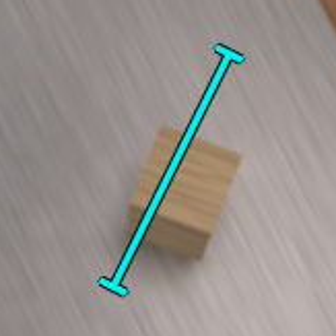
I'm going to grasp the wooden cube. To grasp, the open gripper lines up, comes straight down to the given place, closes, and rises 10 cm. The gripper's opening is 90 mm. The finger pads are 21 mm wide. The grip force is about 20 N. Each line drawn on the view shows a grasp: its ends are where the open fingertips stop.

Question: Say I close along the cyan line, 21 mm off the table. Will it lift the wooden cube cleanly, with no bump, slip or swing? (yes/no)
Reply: yes
